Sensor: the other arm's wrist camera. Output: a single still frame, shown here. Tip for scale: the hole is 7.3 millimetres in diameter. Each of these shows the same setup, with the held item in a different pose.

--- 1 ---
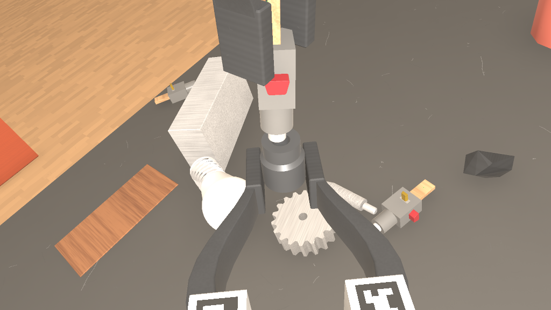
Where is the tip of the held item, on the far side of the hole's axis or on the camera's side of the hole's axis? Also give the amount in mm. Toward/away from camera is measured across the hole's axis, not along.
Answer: Camera's side, 1 mm
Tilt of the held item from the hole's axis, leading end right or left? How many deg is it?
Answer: Left, 4 deg
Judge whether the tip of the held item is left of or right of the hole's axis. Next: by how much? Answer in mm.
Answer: Left, 1 mm
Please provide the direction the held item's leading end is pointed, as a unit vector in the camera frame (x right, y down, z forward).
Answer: [0.02, 0.77, 0.64]

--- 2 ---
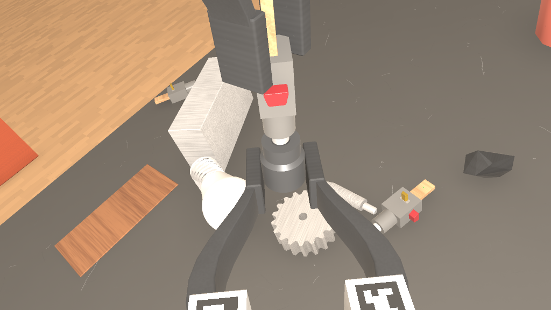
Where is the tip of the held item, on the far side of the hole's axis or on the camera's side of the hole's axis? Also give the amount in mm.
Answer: 0 mm
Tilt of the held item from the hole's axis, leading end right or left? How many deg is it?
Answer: 0 deg
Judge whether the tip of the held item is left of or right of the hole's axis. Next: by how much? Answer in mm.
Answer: 0 mm
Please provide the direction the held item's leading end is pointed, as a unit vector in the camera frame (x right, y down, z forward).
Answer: [0.08, 0.71, 0.70]

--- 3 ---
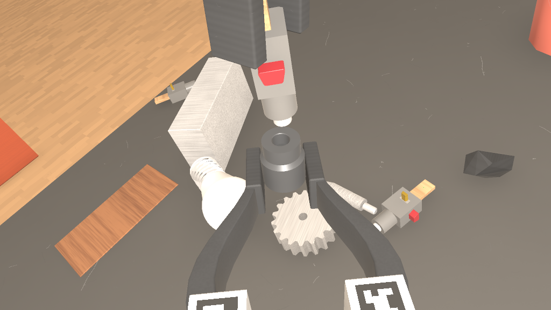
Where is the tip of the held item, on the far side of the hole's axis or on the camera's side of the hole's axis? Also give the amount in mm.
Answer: Camera's side, 1 mm
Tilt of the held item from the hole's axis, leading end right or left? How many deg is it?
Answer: Right, 4 deg
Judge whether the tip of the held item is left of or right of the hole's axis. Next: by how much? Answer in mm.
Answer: Right, 2 mm
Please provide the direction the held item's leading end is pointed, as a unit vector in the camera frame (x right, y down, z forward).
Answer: [0.15, 0.67, 0.73]

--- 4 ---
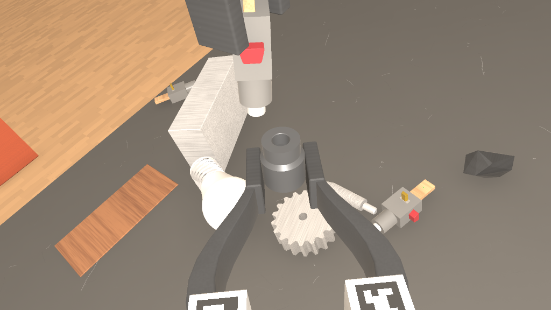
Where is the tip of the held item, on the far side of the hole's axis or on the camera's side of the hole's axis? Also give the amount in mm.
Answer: Far side, 5 mm
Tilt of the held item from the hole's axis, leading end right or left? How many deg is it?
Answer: Left, 4 deg
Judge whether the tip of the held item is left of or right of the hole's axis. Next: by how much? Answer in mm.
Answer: Left, 8 mm
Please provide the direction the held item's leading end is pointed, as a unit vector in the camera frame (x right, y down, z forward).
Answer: [0.03, 0.77, 0.64]

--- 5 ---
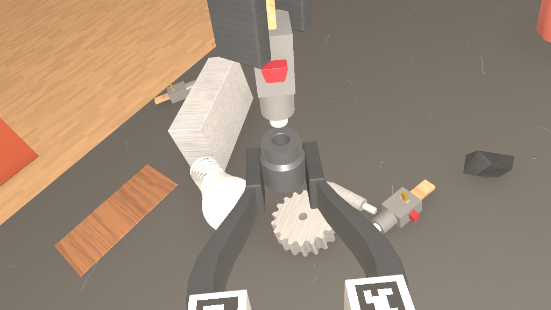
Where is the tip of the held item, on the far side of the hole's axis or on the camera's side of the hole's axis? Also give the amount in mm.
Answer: 0 mm
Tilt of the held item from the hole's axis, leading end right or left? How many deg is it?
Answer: Left, 1 deg
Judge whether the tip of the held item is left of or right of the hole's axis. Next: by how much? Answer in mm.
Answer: 0 mm
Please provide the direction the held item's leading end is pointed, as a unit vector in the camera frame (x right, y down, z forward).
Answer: [0.07, 0.71, 0.70]

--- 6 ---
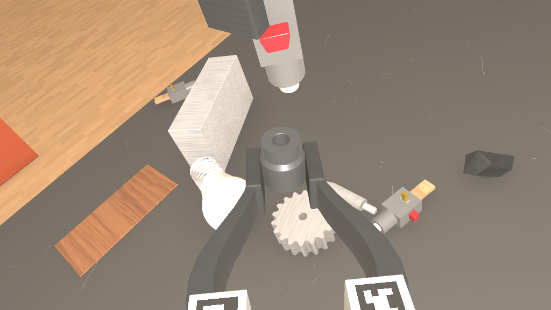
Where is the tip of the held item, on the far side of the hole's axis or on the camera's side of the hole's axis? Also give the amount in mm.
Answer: Camera's side, 3 mm
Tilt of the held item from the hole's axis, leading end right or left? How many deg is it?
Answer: Right, 7 deg
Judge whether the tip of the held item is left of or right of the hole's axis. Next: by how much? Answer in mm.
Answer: Right, 5 mm
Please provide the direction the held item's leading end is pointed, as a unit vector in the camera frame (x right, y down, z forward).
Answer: [0.19, 0.56, 0.81]

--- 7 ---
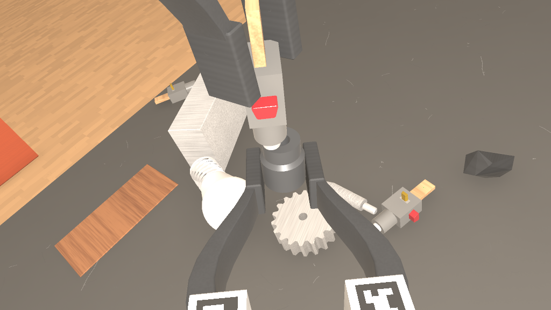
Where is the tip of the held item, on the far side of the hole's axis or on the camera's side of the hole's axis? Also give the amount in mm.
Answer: Camera's side, 4 mm
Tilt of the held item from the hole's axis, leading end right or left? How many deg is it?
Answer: 0 deg
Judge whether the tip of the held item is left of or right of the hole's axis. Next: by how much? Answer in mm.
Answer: Left, 4 mm
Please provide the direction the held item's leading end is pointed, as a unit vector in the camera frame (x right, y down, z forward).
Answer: [0.09, 0.64, 0.77]

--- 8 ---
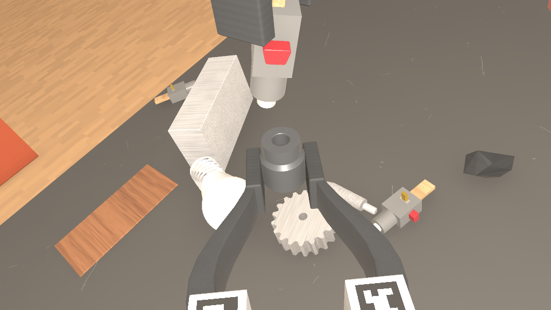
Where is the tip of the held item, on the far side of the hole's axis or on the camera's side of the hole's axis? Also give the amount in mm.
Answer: 0 mm
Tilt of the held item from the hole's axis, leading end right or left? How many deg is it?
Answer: Left, 10 deg
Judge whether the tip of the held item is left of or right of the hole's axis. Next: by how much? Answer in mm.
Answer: Left, 4 mm
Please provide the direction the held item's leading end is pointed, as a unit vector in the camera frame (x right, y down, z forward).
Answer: [-0.10, 0.64, 0.76]
